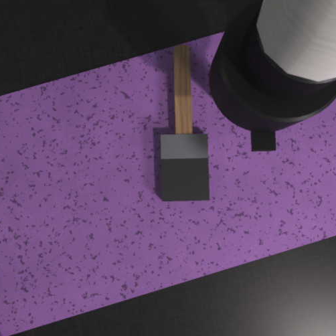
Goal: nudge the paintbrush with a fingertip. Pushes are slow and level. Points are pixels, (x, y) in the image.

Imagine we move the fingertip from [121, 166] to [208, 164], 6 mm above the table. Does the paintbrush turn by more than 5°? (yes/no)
yes
